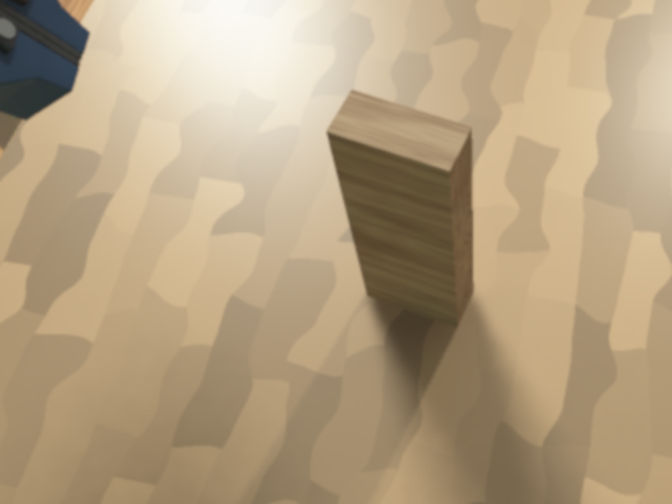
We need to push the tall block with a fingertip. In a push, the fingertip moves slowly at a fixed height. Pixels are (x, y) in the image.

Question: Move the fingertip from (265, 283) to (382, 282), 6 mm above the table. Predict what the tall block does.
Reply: It slides along with almost no turn.
